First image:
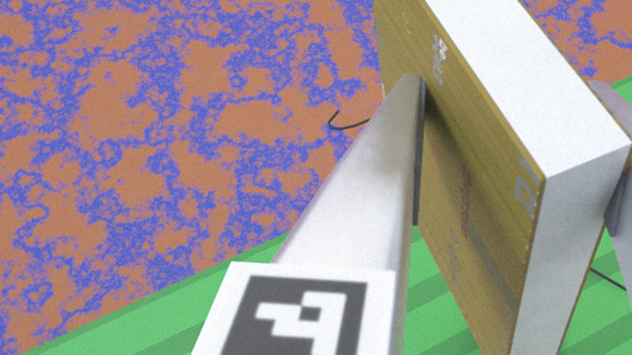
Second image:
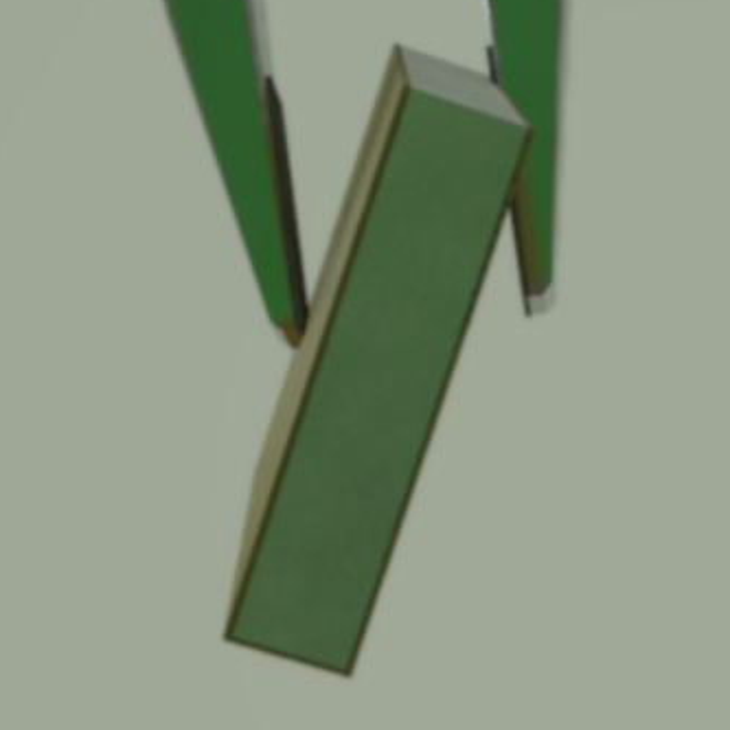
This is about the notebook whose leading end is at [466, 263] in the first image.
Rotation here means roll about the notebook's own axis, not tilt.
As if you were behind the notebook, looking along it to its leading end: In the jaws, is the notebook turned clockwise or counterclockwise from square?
counterclockwise

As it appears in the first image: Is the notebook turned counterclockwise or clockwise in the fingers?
counterclockwise
